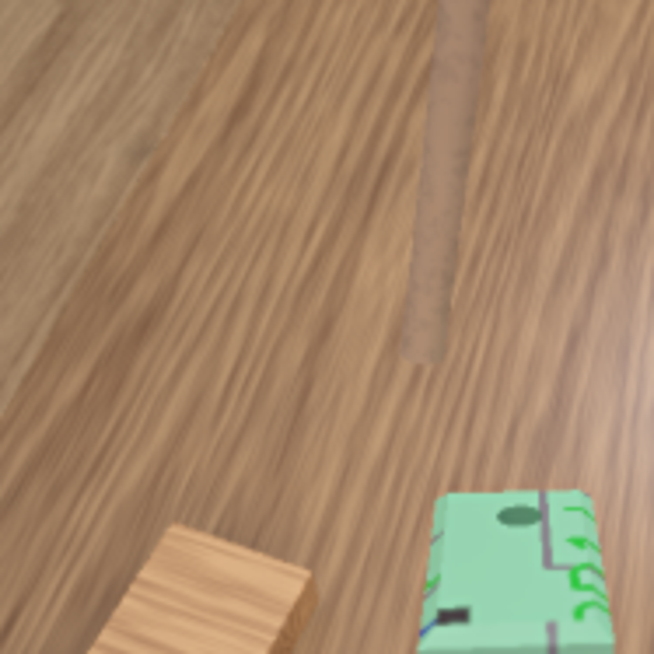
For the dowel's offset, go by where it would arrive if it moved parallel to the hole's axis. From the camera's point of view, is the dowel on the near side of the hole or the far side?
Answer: The far side.

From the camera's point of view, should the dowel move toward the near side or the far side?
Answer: Toward the near side.

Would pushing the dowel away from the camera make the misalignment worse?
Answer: Yes

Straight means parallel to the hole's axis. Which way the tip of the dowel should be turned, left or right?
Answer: It should be turned to the right.

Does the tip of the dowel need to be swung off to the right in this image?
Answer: Yes.

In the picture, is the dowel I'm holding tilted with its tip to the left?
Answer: Yes

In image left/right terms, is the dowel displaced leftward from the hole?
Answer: Yes

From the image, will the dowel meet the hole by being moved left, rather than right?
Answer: No

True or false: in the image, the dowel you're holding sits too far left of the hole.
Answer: True

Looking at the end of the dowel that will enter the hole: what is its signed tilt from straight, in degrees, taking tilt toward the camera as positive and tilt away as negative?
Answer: -5°
